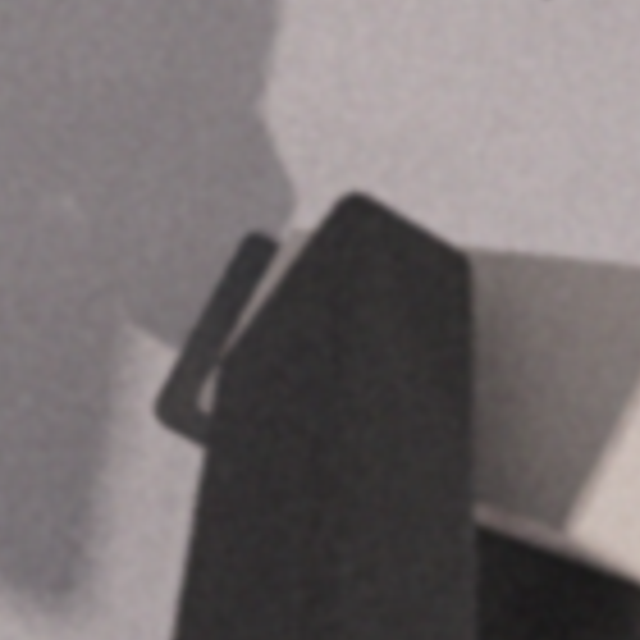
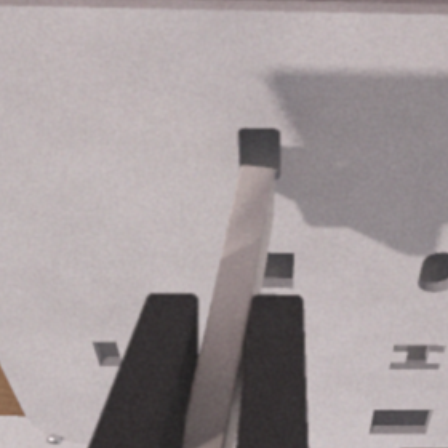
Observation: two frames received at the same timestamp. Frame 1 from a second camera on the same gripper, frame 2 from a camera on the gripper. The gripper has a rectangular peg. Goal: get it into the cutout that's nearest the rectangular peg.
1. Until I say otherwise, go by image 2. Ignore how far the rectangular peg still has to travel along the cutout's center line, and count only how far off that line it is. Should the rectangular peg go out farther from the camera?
No
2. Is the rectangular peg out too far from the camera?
Yes
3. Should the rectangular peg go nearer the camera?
Yes
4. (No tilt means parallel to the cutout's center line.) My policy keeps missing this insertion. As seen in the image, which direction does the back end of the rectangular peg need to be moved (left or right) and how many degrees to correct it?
Right, 6.5 degrees
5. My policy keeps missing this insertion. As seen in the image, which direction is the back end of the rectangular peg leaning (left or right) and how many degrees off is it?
Left, 6.5 degrees
